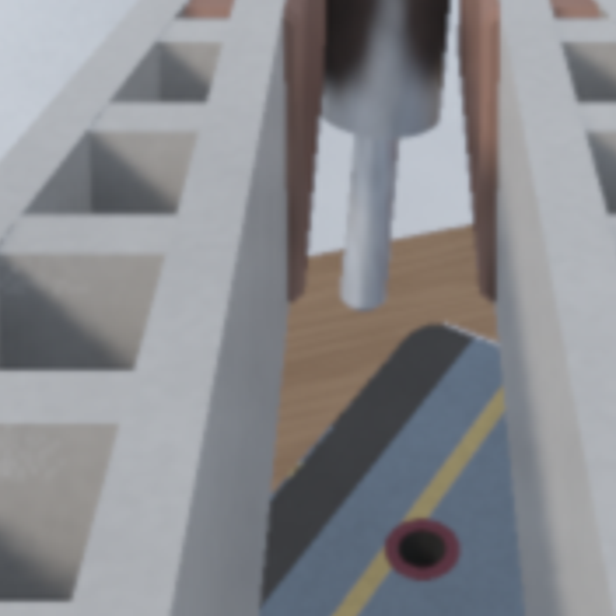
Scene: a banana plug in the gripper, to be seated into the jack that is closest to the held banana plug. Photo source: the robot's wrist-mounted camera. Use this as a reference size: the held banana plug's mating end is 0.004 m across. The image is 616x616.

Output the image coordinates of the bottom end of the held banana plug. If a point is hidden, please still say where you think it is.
(362, 302)
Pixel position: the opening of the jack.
(422, 549)
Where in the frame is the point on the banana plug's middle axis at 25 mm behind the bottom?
(385, 33)
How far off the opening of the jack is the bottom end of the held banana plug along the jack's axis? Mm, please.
20 mm
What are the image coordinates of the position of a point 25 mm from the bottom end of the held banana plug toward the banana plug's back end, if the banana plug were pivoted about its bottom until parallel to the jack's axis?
(360, 50)
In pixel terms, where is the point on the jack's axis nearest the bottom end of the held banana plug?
(422, 356)
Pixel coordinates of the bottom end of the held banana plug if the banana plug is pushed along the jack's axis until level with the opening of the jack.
(364, 488)
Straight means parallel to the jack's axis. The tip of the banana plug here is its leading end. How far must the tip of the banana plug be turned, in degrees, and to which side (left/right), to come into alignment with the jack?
5 degrees, right
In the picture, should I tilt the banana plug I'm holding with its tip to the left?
No
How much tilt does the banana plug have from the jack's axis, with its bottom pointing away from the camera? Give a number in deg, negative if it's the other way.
-7
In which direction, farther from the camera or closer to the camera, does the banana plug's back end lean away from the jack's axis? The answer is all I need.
Farther
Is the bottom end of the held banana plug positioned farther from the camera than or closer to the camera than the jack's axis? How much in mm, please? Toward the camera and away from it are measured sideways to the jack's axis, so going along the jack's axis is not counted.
Farther, 7 mm
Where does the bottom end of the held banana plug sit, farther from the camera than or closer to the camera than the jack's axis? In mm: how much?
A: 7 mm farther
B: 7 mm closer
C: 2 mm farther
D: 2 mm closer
A
